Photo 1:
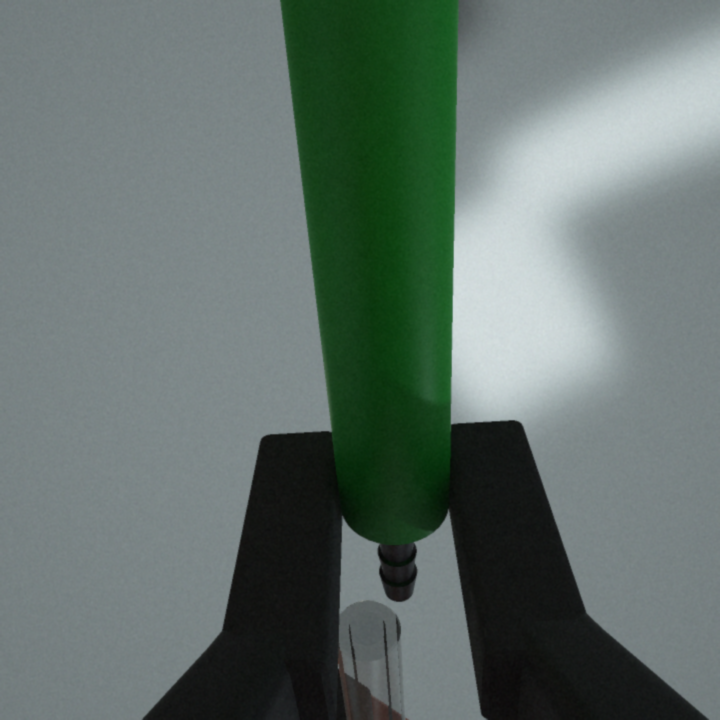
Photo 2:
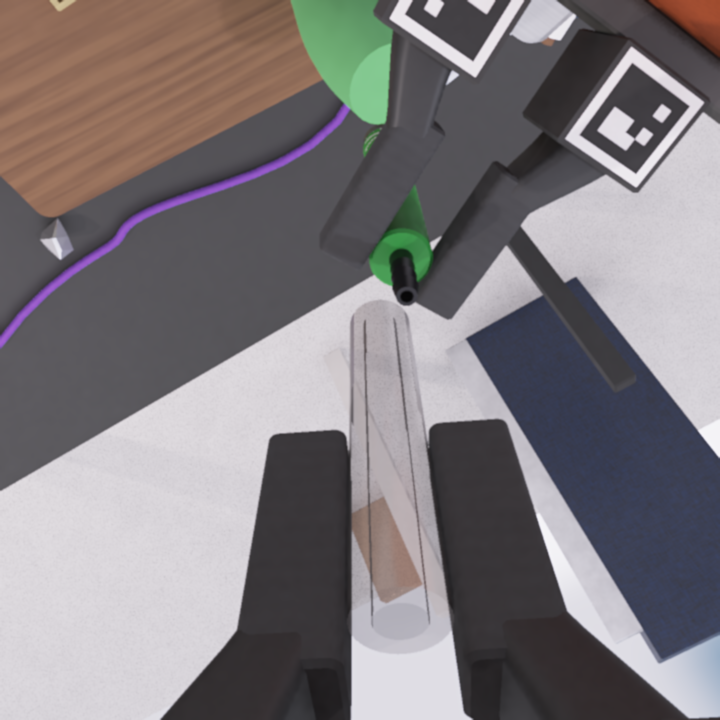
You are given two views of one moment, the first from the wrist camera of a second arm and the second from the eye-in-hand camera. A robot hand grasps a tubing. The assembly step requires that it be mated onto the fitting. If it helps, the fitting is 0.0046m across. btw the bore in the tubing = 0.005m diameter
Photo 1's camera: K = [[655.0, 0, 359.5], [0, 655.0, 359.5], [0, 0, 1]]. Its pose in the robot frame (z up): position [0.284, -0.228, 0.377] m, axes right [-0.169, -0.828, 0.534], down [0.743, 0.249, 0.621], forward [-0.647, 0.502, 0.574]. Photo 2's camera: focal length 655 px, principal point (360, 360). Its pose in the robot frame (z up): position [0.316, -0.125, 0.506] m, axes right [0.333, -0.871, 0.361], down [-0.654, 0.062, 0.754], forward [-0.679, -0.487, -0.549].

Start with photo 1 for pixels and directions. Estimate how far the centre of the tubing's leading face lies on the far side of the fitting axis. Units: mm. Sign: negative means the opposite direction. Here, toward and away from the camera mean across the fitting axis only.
2

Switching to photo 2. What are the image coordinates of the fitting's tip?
(406, 296)

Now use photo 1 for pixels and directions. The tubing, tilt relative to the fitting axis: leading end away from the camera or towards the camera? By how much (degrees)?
0°

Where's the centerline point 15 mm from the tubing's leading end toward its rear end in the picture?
(373, 687)

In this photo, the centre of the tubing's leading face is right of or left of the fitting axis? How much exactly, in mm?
4 mm left

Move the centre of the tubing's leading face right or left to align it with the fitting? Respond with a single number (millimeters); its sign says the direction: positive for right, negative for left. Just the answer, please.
4

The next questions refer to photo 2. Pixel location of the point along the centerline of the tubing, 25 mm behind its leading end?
(387, 429)

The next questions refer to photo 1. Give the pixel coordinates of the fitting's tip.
(399, 589)

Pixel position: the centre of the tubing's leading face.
(367, 628)

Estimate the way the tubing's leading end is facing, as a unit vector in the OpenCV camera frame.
[-0.07, -0.82, -0.57]

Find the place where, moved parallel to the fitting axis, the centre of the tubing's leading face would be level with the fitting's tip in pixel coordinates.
(362, 577)

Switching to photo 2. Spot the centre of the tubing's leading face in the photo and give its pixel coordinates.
(379, 325)

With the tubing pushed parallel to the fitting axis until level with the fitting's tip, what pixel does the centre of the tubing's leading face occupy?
(377, 293)

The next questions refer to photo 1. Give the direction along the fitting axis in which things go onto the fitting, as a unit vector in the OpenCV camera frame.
[-0.07, -0.82, -0.57]

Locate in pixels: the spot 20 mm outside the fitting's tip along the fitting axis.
(403, 678)

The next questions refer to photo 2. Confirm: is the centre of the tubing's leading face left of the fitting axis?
Yes

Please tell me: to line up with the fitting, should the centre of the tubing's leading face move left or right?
Right
